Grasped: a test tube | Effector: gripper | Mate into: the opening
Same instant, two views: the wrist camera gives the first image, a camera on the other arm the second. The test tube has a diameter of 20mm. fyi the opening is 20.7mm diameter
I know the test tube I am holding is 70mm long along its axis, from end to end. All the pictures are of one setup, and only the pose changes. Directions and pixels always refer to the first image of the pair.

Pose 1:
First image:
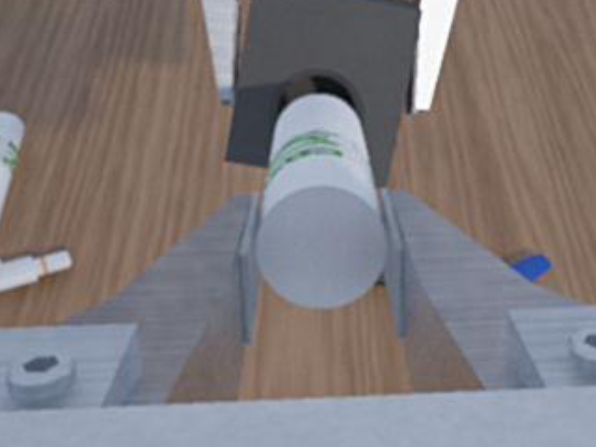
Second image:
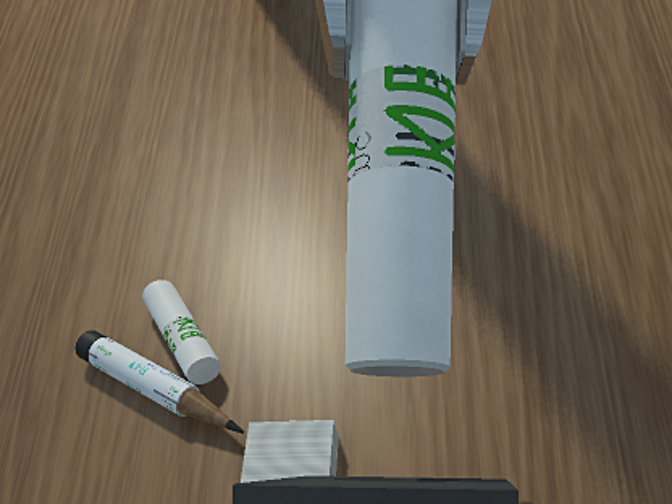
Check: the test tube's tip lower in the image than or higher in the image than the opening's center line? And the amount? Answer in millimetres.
Lower, 0.1 mm
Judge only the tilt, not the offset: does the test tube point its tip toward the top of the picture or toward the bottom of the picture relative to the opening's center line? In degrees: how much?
0°
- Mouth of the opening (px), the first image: (316, 115)
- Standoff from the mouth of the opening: 20.6 mm

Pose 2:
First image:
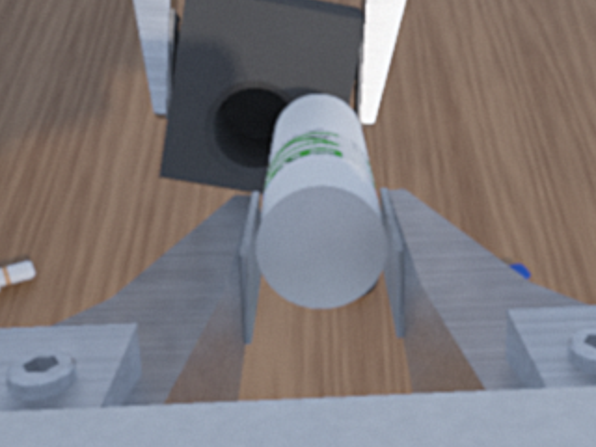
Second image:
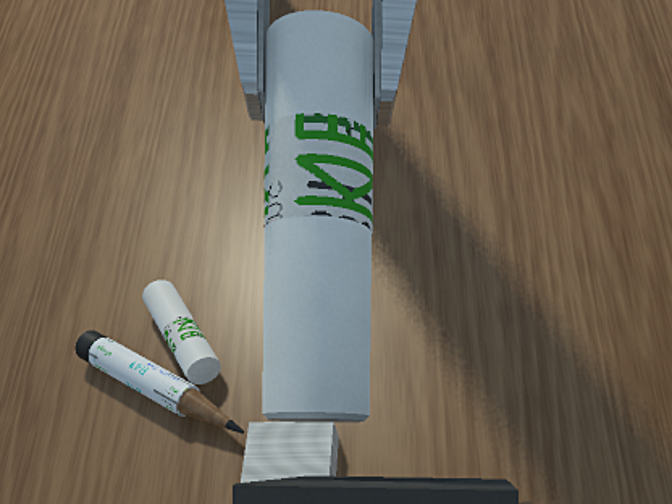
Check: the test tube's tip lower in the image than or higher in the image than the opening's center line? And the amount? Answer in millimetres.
Higher, 1.2 mm
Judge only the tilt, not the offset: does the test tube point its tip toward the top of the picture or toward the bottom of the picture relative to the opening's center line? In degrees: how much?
0°
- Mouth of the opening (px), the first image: (254, 130)
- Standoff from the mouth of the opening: 11.0 mm

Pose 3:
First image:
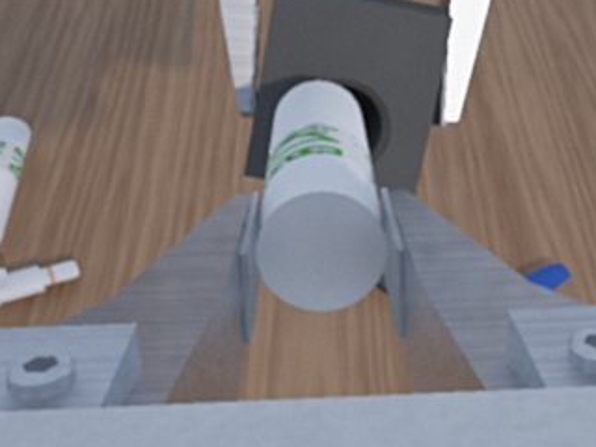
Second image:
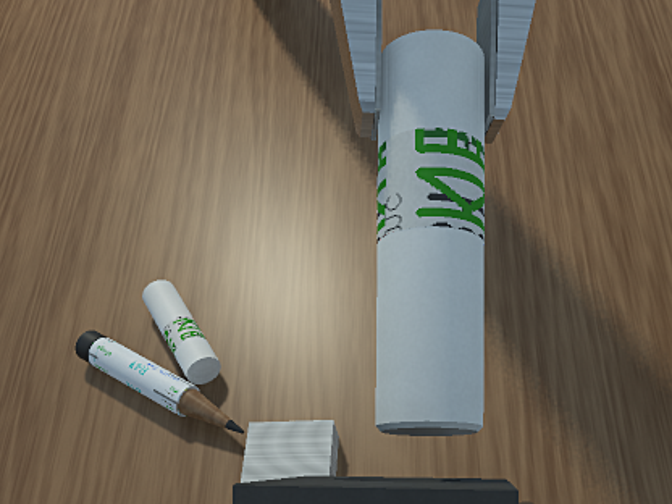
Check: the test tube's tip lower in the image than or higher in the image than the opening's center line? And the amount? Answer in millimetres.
Higher, 3.8 mm
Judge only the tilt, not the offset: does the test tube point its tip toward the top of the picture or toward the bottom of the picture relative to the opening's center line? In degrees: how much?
Up, 3°
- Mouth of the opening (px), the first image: (340, 128)
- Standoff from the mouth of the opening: 9.0 mm
